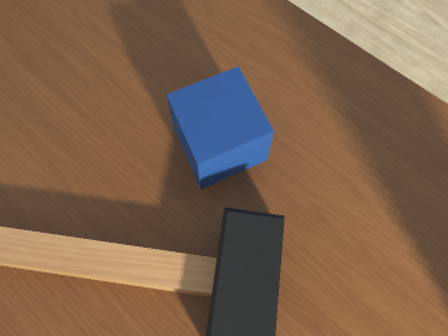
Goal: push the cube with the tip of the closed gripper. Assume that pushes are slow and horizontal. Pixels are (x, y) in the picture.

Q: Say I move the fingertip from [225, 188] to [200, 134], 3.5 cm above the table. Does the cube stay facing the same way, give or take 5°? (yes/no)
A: no
